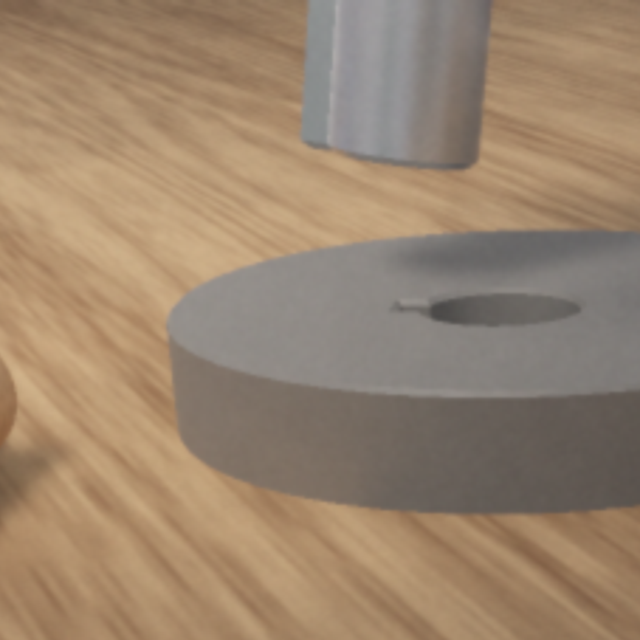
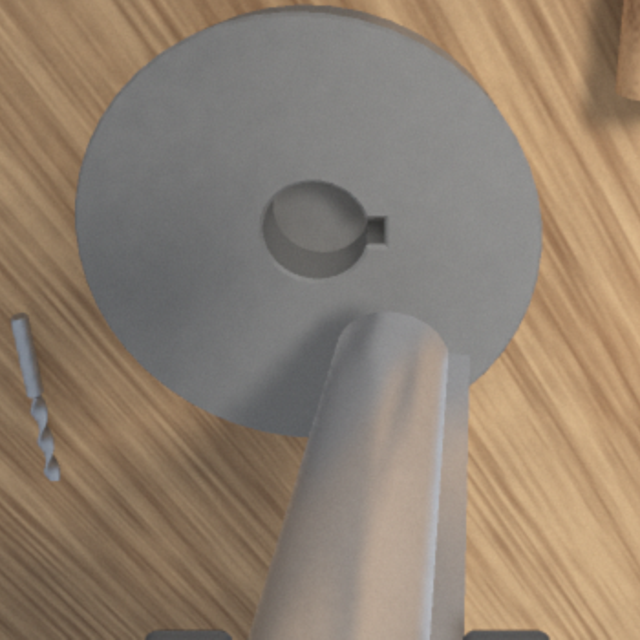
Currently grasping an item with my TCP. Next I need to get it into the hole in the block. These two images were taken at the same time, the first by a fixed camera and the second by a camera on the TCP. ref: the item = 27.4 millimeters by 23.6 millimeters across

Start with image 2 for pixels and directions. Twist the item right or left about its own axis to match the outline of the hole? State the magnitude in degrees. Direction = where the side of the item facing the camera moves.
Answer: Left, 2 degrees
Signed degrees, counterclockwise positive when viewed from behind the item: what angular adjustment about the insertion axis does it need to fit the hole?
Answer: +2
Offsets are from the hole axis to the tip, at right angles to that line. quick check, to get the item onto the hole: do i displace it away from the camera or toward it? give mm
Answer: toward the camera, 17.1 mm
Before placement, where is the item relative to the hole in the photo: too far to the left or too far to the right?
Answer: It's too far to the right.
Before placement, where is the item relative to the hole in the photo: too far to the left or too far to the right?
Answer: It's too far to the right.
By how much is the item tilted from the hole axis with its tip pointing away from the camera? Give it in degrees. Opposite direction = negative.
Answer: -6
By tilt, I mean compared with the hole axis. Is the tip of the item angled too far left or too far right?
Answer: Too far right
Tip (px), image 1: (402, 159)
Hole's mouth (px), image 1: (501, 306)
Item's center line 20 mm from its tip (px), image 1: (412, 27)
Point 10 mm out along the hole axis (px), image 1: (498, 240)
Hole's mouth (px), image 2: (314, 233)
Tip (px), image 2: (392, 354)
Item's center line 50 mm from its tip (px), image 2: (350, 588)
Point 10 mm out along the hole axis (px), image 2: (309, 253)
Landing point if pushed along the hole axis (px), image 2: (392, 308)
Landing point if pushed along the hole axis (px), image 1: (410, 277)
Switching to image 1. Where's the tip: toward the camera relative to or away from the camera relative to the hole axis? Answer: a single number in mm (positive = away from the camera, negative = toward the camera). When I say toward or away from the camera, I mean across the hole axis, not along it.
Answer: 21.9
